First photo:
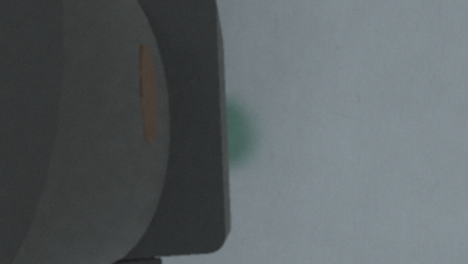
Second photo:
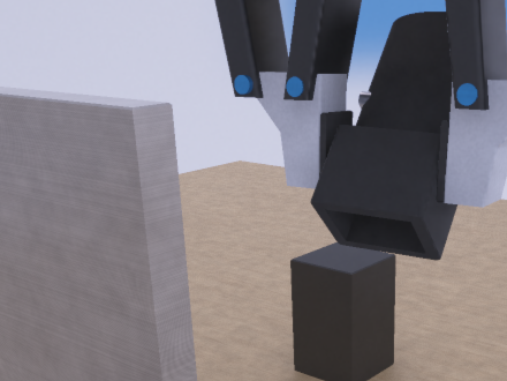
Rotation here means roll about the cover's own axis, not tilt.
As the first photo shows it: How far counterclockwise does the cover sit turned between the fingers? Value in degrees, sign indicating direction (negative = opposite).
2
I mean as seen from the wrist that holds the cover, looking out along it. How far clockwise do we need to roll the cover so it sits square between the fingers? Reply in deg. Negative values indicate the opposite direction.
2
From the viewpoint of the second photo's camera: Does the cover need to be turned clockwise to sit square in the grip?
No
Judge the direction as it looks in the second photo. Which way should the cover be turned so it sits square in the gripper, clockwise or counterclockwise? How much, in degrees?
2° counterclockwise
